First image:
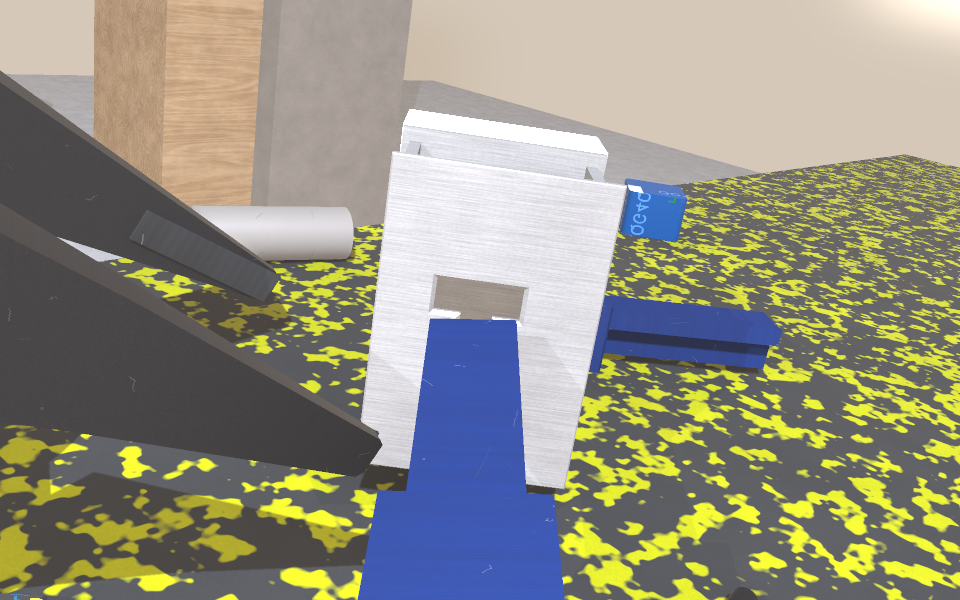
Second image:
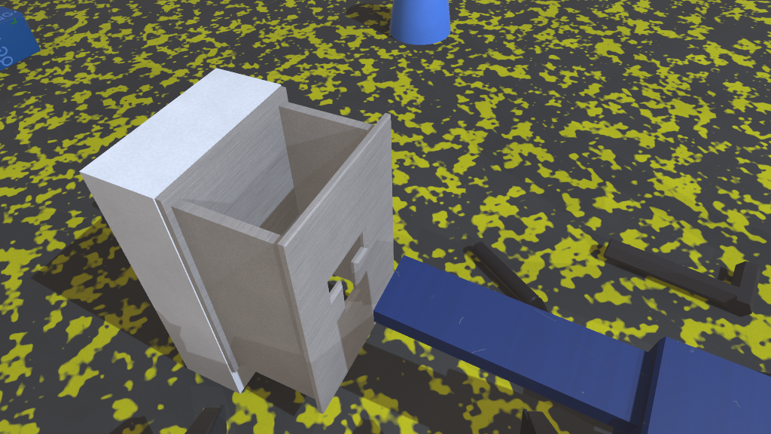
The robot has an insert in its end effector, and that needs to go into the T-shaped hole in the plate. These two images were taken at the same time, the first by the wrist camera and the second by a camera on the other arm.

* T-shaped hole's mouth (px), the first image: (474, 325)
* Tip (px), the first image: (472, 357)
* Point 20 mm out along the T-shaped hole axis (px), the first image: (474, 359)
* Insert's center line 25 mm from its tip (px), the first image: (470, 415)
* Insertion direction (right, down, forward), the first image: [0.00, -0.35, 0.94]
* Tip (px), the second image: (389, 298)
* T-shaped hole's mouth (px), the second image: (350, 278)
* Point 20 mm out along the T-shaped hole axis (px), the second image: (413, 301)
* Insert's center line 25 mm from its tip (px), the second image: (470, 333)
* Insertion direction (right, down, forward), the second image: [-0.90, -0.29, 0.32]
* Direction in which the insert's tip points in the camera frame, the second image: [-0.90, -0.34, 0.27]
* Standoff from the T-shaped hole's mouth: 12.4 mm
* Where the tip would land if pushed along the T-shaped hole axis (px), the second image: (351, 284)
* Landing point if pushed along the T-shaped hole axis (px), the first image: (472, 336)
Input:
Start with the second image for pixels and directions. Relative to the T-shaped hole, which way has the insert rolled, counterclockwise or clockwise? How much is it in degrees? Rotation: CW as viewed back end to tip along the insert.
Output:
7° counterclockwise
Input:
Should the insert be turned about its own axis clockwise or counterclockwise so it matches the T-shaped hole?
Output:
Clockwise
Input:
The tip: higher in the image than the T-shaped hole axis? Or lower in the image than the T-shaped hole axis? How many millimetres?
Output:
1.6 mm lower
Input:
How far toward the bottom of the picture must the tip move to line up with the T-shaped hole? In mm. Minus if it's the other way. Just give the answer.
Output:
-1.6
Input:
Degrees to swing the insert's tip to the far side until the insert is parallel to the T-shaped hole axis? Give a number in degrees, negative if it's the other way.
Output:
3
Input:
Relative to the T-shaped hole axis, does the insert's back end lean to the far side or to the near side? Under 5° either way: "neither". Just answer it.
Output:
neither
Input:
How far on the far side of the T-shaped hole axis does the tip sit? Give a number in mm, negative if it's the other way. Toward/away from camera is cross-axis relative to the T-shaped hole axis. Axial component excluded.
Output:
2.4
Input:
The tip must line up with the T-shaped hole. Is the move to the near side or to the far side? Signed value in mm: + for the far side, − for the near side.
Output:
-2.4
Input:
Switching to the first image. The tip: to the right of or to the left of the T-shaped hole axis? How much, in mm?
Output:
0.4 mm left
